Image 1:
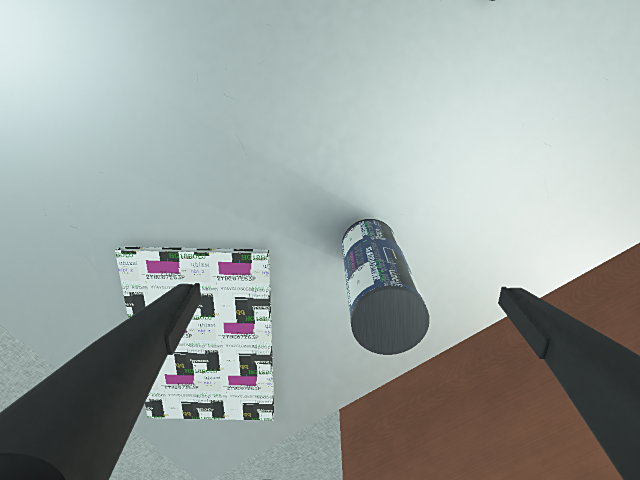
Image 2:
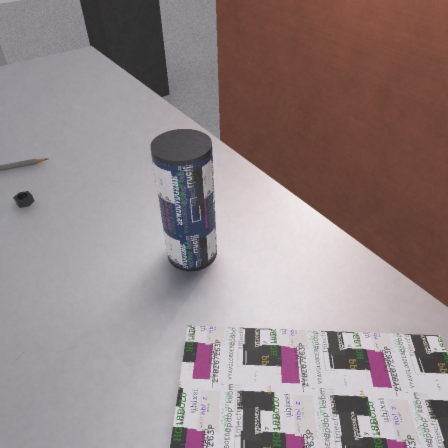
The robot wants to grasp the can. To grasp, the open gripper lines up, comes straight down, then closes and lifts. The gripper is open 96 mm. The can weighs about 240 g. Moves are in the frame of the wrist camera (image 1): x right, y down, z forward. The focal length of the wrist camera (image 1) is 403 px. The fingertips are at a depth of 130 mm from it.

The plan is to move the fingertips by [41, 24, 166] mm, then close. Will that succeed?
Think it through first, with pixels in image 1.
Open fingertips: [323, 294] and [454, 296]
Their height above the table: 106 mm
Way in: clear.
The fingers overlap it by 28 mm from their tips.
Width at the pads: 52 mm
Once gripped, the pads press on it about 10° from head-on.
Weight: about 240 g
Center of mass: [377, 276], 6 mm horizontally from the middle of where it's gripped
The pads can hold that.
Answer: Yes.
